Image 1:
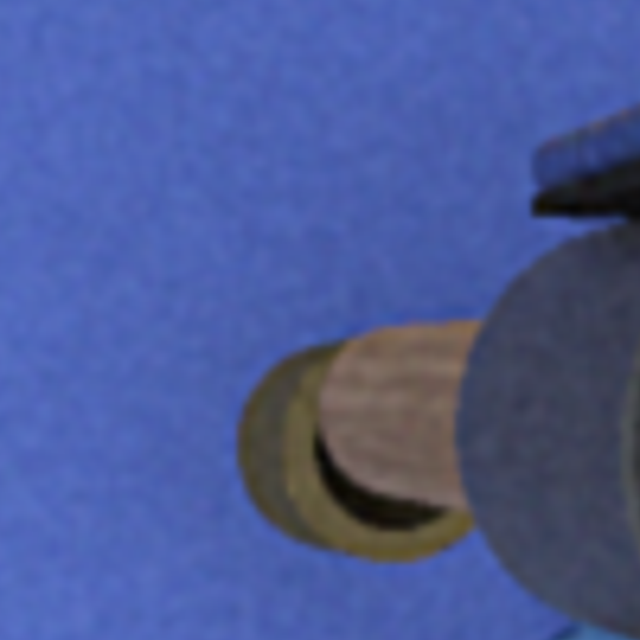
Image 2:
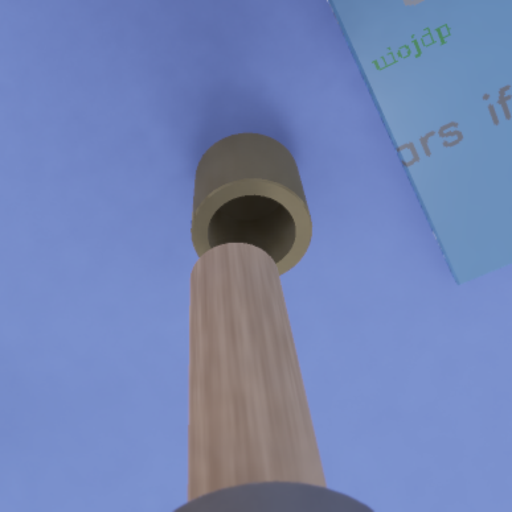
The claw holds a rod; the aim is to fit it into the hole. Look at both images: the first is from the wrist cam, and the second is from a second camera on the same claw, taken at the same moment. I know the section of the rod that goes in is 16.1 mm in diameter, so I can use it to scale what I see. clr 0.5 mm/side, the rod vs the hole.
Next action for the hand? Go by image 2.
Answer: Tilt the rod's back end 2° to the left, pivoting on its tip. Move the rod 3.8 mm to the right and 2.7 mm toward the viewer. Then push it straight in.
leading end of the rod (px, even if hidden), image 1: (397, 410)
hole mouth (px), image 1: (397, 447)
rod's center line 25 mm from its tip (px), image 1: (492, 417)
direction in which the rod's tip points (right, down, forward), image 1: [-0.41, -0.05, 0.91]
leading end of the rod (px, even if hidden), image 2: (234, 276)
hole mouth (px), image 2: (251, 233)
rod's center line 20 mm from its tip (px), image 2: (242, 350)
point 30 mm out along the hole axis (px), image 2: (261, 338)
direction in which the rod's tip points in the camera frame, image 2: [-0.04, -0.44, 0.90]
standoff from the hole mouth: 10.0 mm
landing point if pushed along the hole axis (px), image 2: (233, 246)
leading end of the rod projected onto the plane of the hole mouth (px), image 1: (369, 411)
